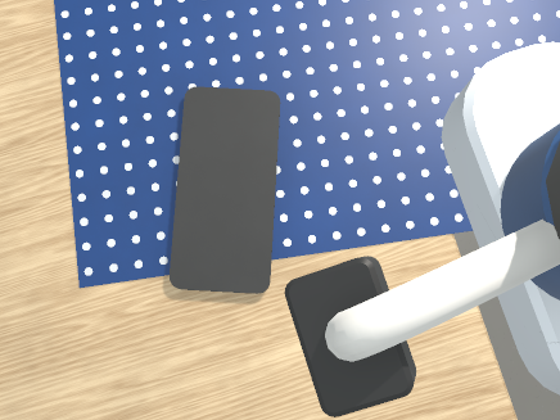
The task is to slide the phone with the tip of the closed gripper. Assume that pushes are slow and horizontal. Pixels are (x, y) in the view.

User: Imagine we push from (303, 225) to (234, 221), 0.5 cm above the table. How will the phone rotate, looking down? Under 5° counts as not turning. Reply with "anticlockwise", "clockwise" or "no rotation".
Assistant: clockwise
